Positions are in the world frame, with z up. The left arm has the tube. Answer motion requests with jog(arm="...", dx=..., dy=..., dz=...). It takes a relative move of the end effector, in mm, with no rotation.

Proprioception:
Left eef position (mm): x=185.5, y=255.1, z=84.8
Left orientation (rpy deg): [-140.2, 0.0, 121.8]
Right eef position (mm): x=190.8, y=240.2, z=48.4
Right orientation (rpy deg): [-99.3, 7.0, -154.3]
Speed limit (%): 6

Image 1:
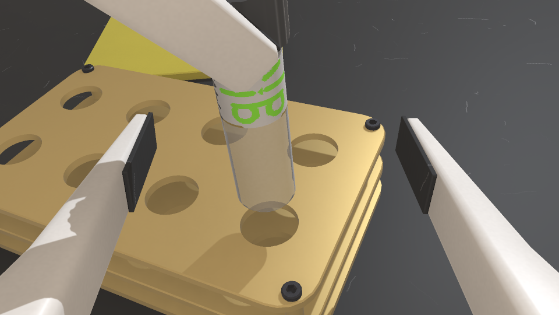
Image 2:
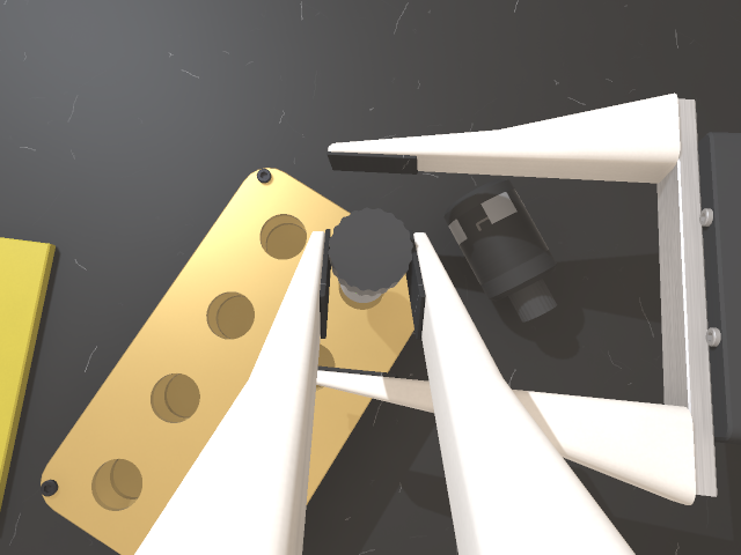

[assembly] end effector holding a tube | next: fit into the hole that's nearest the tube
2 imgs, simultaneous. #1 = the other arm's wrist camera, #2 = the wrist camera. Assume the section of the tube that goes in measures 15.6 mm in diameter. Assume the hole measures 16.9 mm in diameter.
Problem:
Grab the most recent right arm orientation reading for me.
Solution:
[-99.3, 7.0, -154.3]

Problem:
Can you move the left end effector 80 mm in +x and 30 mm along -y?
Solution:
jog(arm="left", dx=80.0, dy=-30.0, dz=0.0)
